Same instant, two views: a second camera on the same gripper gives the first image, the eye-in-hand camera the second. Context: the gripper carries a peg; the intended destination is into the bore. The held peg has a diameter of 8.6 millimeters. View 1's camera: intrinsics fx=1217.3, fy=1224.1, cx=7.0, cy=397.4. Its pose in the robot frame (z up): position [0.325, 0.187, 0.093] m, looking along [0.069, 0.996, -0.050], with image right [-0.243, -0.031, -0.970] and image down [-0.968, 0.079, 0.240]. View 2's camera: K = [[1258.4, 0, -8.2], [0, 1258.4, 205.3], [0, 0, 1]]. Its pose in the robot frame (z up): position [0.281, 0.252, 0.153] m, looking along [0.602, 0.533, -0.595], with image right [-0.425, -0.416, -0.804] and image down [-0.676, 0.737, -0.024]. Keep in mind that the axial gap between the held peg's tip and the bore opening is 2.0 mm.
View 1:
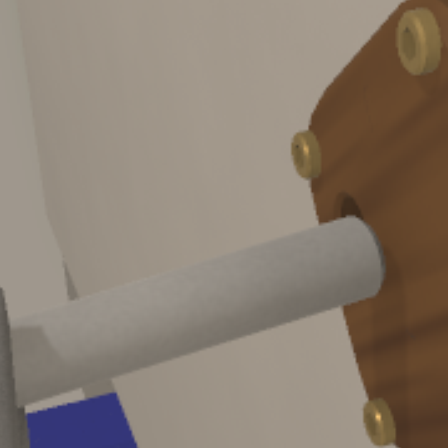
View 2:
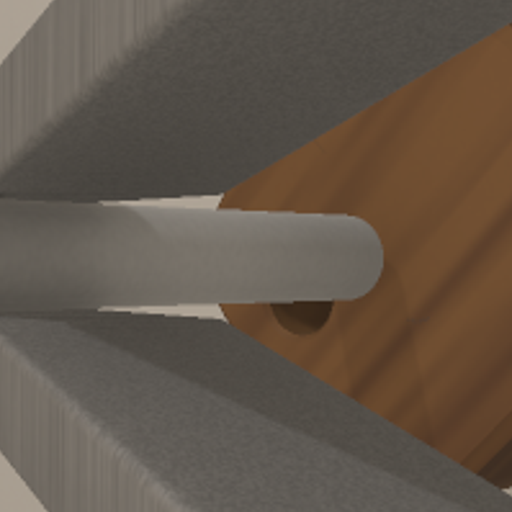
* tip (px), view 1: (368, 254)
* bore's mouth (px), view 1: (351, 236)
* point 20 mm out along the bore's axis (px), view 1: (177, 279)
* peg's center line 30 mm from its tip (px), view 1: (95, 338)
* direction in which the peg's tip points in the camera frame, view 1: [0.95, -0.30, 0.12]
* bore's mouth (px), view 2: (296, 294)
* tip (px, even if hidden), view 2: (350, 257)
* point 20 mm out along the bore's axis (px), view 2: (163, 298)
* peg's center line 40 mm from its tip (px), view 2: (76, 255)
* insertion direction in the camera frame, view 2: [0.80, 0.02, 0.59]
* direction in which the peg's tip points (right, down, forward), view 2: [0.74, 0.03, 0.67]
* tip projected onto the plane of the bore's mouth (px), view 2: (362, 257)
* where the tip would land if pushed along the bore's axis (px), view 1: (386, 249)
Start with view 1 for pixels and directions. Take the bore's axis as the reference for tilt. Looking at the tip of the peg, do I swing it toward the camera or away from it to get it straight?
Toward
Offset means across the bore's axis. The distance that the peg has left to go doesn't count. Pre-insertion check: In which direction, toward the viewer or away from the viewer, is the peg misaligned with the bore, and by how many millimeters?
Toward the viewer, 9 mm
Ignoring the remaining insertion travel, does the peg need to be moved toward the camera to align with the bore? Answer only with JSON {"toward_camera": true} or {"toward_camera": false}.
{"toward_camera": false}
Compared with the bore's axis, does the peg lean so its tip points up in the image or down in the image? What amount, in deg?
up, 3 degrees
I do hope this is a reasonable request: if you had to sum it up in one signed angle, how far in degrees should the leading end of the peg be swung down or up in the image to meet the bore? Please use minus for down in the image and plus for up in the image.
-3°
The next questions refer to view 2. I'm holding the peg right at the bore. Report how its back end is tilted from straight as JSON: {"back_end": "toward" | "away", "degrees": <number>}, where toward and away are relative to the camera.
{"back_end": "toward", "degrees": 5}
